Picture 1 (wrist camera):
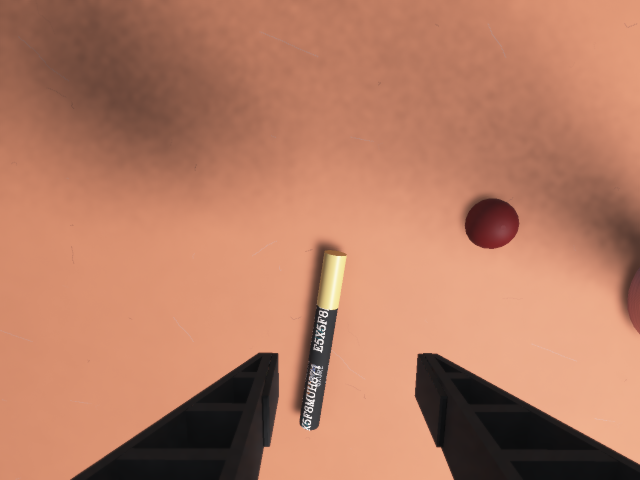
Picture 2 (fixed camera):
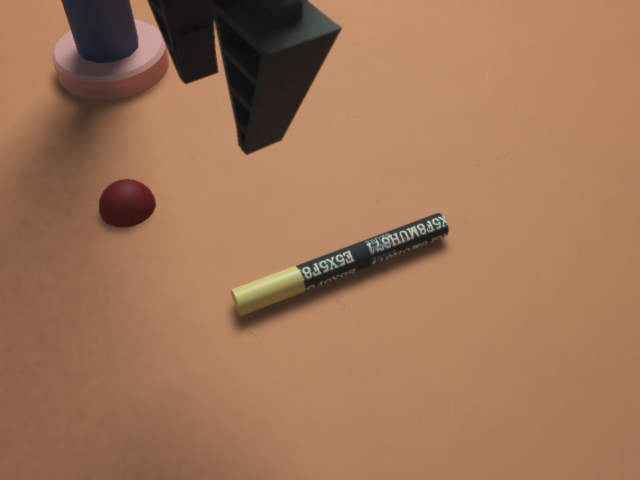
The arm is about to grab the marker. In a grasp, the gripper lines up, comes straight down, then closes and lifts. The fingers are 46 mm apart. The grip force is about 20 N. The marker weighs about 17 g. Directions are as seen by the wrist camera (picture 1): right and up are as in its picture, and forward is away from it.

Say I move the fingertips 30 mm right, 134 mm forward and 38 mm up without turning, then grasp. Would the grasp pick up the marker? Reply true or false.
false

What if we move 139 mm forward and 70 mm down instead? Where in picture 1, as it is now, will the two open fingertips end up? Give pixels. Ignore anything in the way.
(301, 395) and (363, 396)

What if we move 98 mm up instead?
(278, 81) and (415, 82)
